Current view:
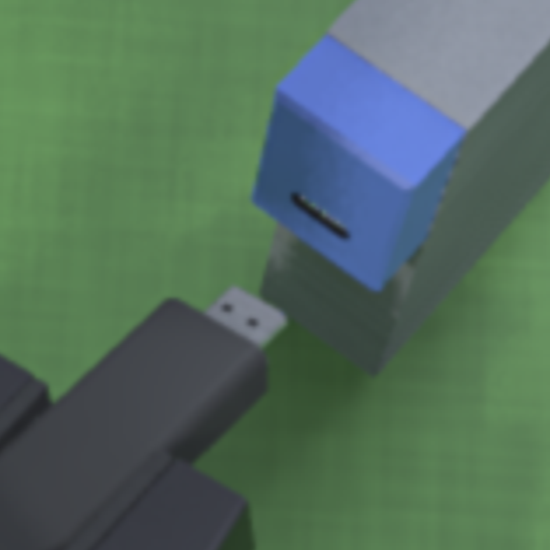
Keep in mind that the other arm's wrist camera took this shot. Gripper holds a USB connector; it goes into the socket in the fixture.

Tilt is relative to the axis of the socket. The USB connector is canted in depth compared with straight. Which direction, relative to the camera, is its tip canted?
Away from the camera

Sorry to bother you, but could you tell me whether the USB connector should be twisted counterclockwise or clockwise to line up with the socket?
Clockwise

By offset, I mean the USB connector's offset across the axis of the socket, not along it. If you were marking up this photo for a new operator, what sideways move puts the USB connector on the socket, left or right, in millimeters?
Left, 1.7 mm

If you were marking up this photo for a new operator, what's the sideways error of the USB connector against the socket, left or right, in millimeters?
Right, 1.7 mm

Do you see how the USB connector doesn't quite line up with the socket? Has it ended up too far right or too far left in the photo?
It's ended up too far right.

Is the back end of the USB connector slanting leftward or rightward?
It slants leftward.

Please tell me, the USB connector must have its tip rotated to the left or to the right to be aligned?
To the left.

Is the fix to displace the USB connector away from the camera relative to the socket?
Yes
